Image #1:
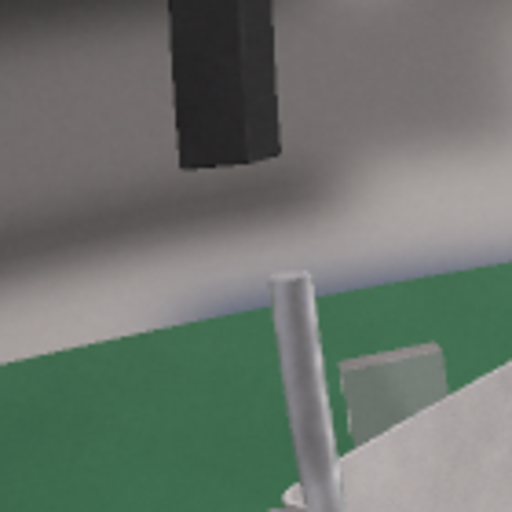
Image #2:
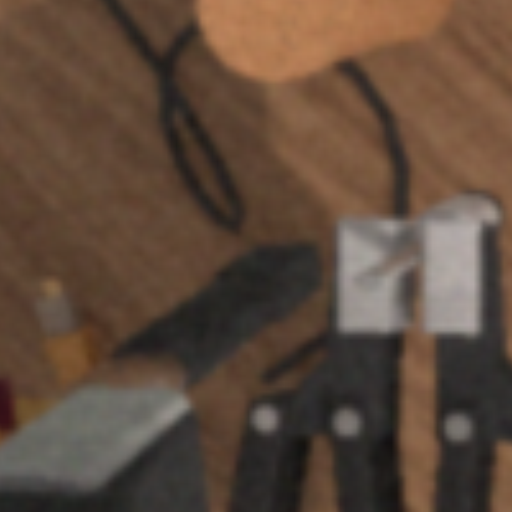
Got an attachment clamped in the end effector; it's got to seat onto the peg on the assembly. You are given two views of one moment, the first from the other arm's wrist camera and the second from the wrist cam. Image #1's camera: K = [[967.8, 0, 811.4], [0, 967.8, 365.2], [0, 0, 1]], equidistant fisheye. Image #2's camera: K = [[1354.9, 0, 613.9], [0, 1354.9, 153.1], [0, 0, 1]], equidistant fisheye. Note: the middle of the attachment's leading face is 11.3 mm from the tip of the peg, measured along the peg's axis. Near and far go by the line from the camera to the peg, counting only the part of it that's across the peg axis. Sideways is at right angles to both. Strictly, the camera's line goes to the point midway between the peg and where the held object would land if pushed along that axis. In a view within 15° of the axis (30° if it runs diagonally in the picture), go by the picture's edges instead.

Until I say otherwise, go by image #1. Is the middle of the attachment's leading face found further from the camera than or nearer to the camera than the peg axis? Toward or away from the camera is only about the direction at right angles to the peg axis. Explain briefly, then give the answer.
Image #1: leading end at (230, 163), peg at (289, 270)
Image #2: leading end at (290, 265), peg at (368, 281)
Let g be the gap along the axis, d the offset away from image #1's camera, and s the offset to the right in image #1
s ≈ -5.1 mm
In image #1 it looks 12.2 mm out along the axis: 0.99 g + 0.12 d = 12.2
In image #2 it looks -8.0 mm across the axis (down is positive): -1.0 d - 0.04 s = -8.0
Solving: g = 11.3 mm, d = 8.2 mm
Answer: Further
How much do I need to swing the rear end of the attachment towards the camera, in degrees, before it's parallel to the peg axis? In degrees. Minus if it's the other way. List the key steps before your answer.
If it were straight, the attachment would be seen about 89° from end-on
It's seen about 86° from end-on
Its rear end leans 89 - 86 = 3° nearer to the camera, so its leading end points further from the camera
Answer: -3
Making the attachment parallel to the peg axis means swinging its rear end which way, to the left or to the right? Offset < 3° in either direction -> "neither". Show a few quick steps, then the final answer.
Leading end at (230, 163)
10 mm back along its center line: (223, 68)
If it were straight, that would be at (225, 68)
The difference has a component of 1.4 px to the left
At about 9.13 px/mm, that's 1.4 / 9.13 = 0.2 mm
Its rear end leans asin(0.2 / 10) = 1° that way, so its leading end points to the right
Answer: neither
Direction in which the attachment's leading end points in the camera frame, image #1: [0.00, 0.95, 0.32]
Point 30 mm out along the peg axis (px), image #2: (314, 315)
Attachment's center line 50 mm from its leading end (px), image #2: (170, 354)
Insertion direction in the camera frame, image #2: [0.06, -0.06, 1.00]
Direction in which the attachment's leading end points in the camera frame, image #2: [0.04, -0.12, 0.99]
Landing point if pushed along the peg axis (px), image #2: (312, 255)
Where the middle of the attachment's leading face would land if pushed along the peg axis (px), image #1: (241, 268)
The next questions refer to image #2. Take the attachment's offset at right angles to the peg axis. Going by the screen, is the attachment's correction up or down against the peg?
The correction is down on the screen.
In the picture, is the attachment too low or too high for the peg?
It's too high in the picture.
